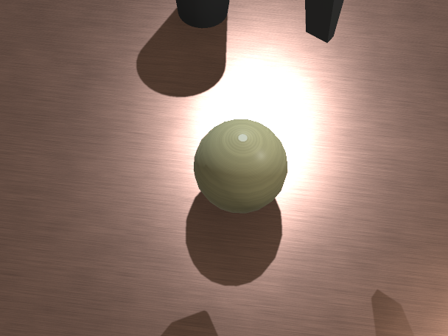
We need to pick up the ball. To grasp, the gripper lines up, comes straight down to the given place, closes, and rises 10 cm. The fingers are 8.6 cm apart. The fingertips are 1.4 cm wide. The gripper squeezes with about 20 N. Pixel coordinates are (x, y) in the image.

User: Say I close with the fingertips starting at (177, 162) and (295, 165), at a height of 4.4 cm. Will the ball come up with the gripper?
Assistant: Yes
